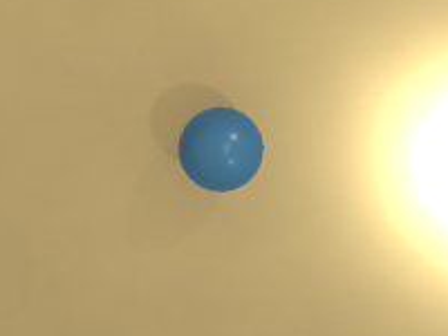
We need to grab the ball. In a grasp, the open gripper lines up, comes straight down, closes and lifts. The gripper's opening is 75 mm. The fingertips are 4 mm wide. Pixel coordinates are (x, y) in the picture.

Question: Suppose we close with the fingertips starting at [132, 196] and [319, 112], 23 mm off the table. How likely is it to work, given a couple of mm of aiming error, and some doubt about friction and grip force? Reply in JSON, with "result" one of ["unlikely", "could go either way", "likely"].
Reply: {"result": "could go either way"}
